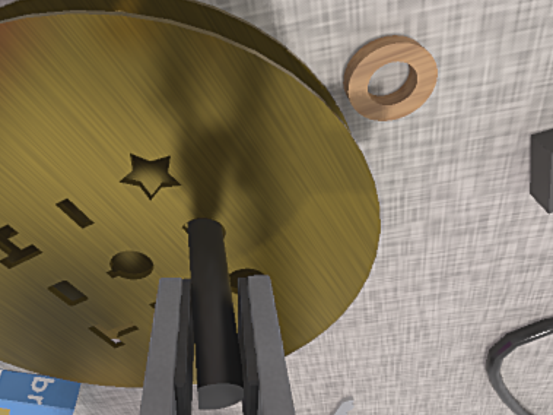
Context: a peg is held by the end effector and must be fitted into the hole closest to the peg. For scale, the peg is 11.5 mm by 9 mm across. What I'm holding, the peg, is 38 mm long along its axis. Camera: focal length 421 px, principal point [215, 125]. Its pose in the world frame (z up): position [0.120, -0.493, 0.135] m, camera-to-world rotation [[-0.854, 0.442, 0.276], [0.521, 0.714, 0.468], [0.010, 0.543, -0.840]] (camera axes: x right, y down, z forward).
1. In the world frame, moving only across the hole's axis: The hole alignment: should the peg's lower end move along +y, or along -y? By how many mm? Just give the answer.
5.0 mm +y
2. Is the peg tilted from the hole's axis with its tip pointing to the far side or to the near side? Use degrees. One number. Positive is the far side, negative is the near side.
-4
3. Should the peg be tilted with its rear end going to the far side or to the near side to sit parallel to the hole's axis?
Near side
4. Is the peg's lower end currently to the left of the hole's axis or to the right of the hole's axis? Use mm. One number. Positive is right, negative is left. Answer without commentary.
-0.6
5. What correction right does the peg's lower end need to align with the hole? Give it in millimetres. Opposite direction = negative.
0.6
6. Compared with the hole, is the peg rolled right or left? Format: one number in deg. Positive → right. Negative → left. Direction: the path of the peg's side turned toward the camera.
31
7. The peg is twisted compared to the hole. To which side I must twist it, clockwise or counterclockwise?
Counterclockwise
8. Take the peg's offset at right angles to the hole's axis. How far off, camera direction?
5.6 mm too close to the camera.
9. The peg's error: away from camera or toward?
Toward the camera.
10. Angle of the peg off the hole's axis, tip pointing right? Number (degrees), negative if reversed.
-5
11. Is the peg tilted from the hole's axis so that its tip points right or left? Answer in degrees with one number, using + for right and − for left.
-5
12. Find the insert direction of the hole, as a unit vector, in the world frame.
[0.00, 0.00, -1.00]
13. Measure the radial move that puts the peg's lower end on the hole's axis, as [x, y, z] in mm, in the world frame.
[2.6, 5.0, 0.0]
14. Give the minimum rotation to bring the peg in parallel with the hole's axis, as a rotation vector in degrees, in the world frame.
[6, 2, 0]
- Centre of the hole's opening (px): [202, 234]
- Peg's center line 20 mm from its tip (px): [207, 306]
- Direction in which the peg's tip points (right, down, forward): [-0.10, -0.60, 0.80]
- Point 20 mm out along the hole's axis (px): [201, 298]
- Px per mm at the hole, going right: 3.6
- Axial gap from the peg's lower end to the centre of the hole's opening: 4.9 mm
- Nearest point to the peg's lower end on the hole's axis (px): [202, 248]
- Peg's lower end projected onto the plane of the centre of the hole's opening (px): [201, 219]
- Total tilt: 7°
